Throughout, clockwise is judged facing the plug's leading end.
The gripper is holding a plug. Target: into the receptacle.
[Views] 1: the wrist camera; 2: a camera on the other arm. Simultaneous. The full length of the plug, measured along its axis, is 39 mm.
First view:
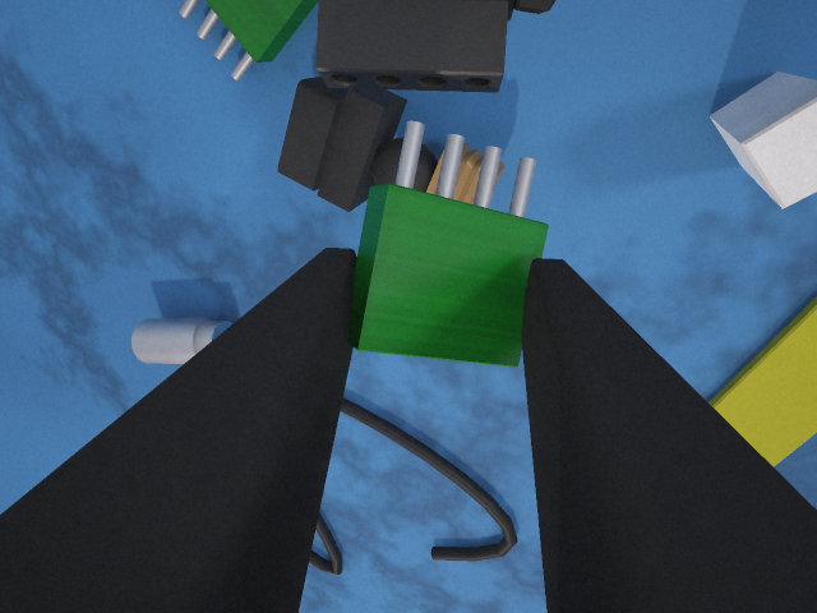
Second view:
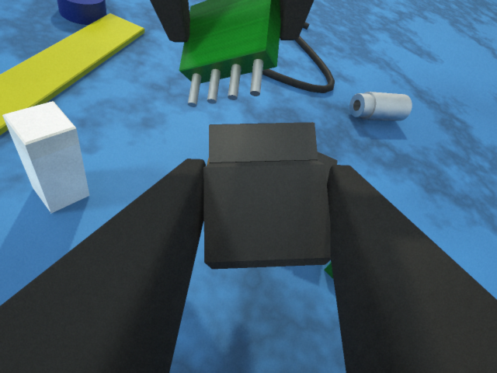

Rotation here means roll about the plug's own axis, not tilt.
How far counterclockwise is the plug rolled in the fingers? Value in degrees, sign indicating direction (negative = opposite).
28
